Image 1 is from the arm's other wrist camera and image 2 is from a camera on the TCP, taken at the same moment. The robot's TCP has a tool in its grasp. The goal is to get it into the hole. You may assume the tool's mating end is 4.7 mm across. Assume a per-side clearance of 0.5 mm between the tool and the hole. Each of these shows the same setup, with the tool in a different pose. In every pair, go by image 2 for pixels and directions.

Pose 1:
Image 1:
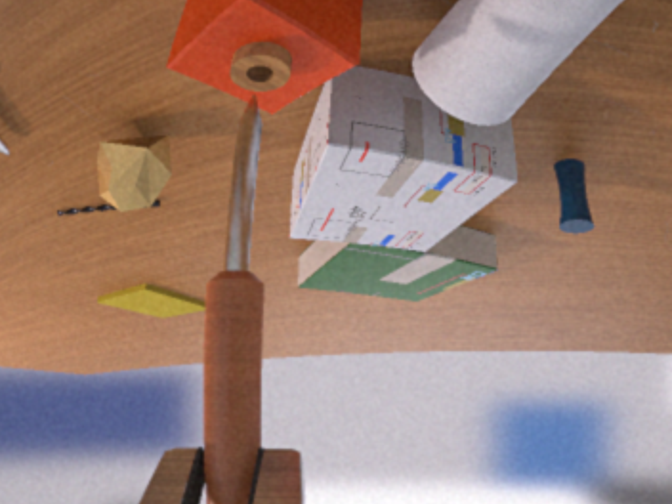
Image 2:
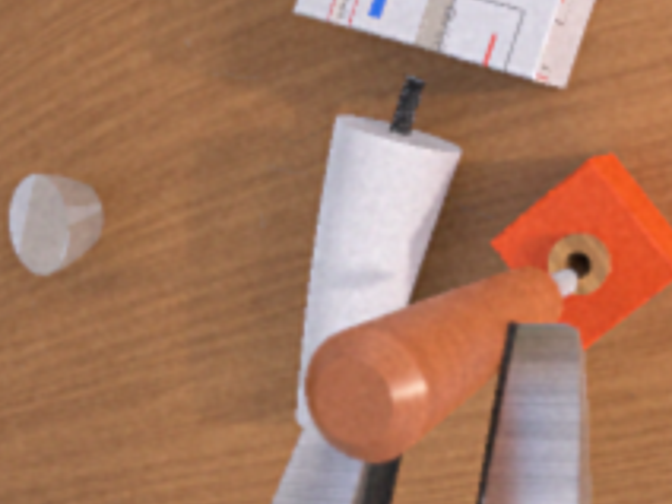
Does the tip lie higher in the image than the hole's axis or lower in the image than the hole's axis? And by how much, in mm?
1.3 mm lower
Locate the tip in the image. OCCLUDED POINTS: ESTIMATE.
(571, 278)

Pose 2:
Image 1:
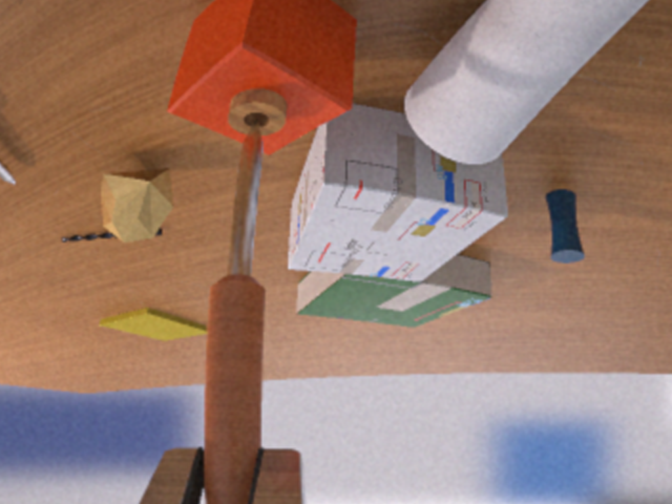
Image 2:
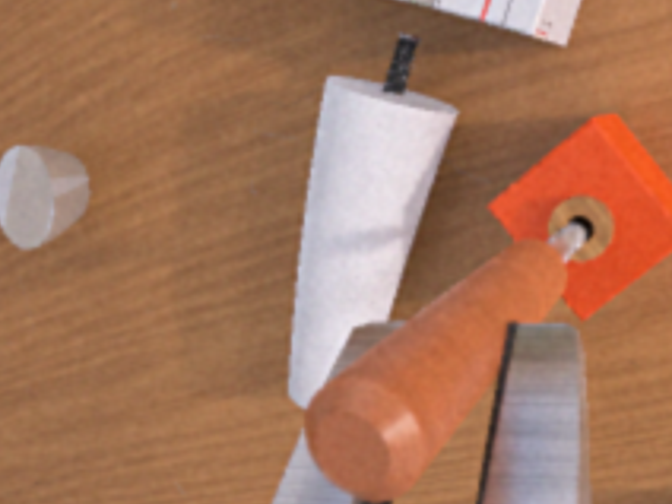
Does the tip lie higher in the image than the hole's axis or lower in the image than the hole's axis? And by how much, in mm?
0.0 mm
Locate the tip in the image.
(579, 229)

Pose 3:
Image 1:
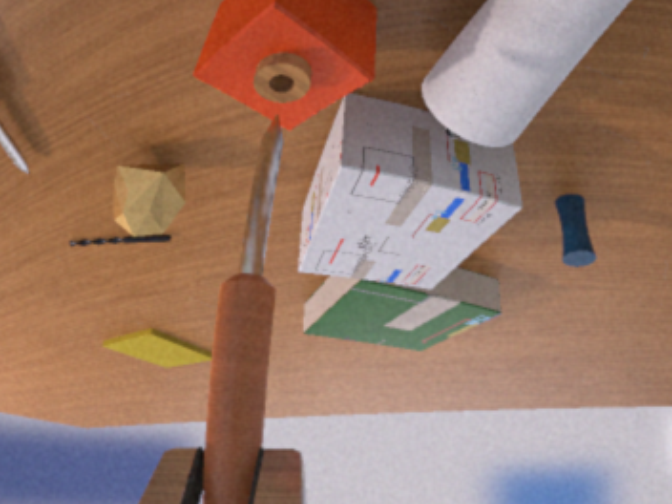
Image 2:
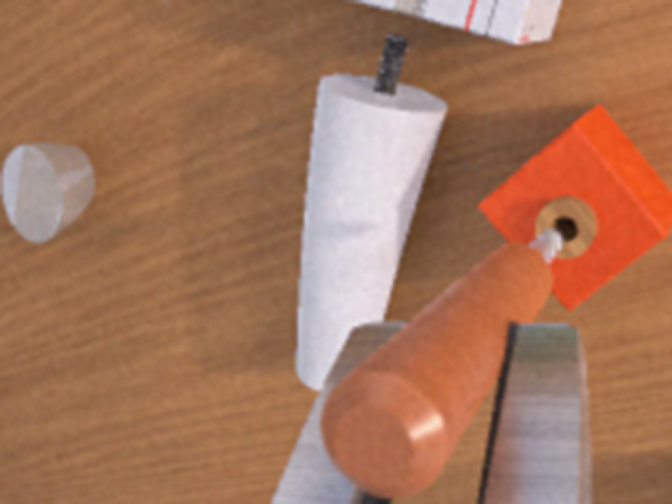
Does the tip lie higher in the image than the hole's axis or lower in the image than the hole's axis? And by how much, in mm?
1.2 mm higher
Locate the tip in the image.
(555, 236)

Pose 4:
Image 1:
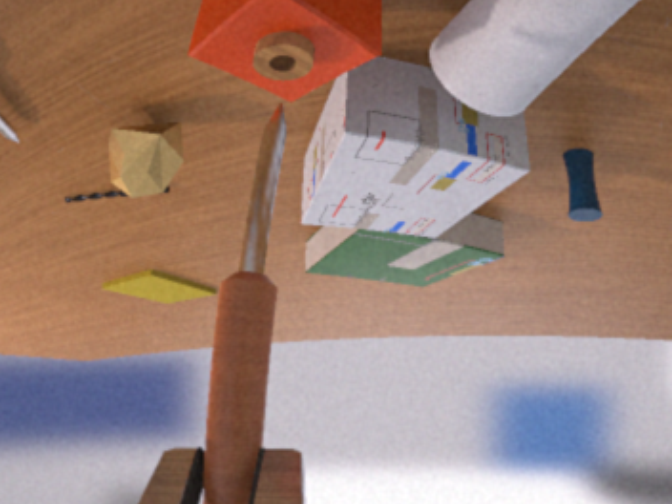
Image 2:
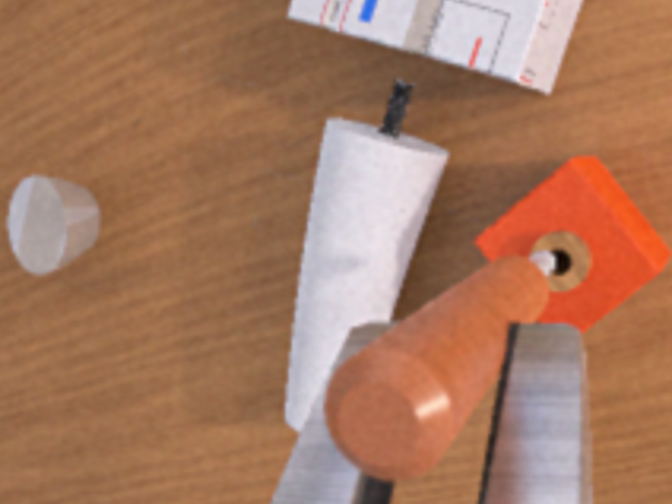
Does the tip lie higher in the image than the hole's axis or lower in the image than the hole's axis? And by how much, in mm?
2.2 mm higher
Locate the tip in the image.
(547, 257)

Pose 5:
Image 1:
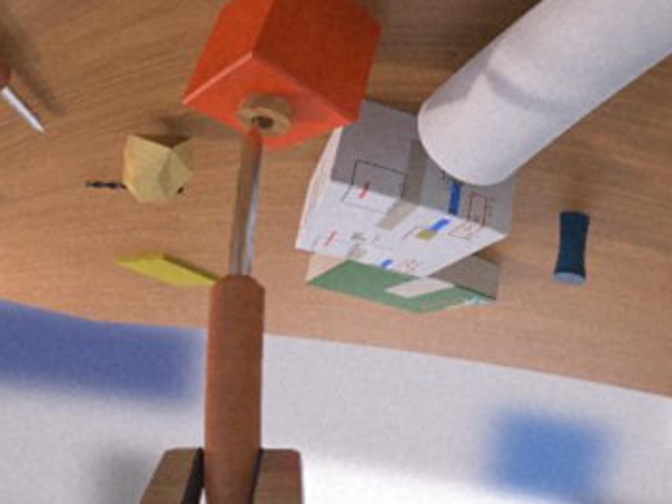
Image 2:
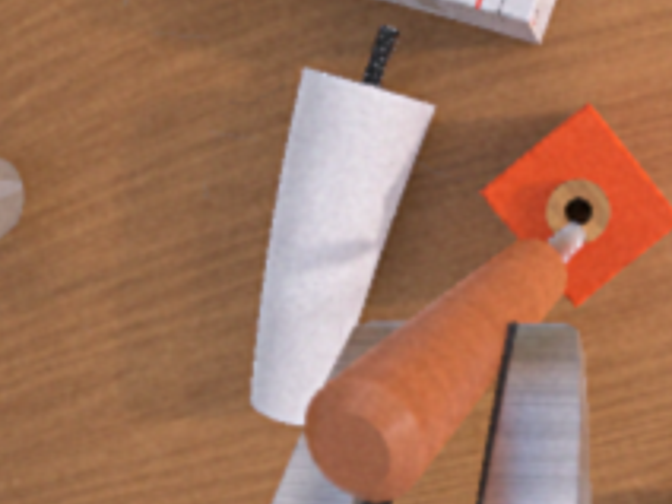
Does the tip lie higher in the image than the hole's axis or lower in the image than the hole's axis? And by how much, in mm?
3.4 mm lower
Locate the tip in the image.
(579, 229)

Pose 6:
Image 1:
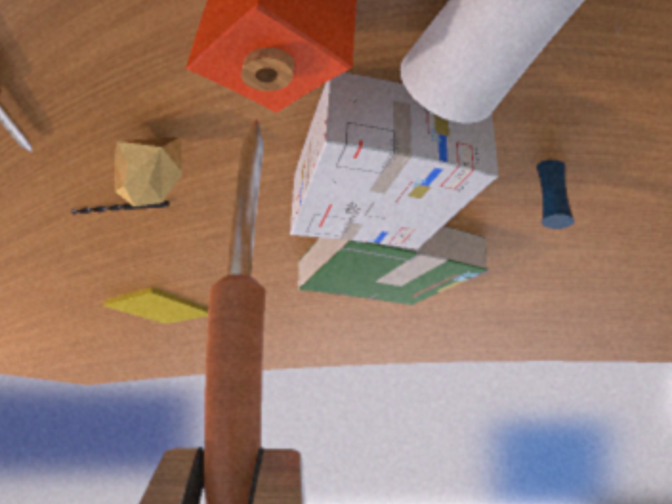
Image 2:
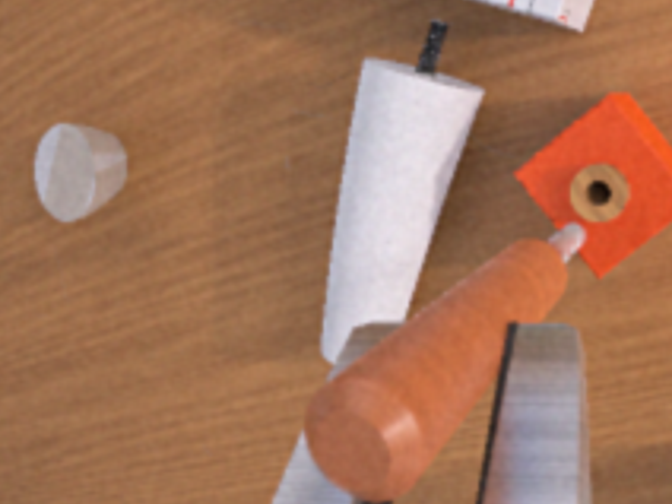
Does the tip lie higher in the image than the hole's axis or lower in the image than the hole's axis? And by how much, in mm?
4.8 mm lower
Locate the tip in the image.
(579, 229)
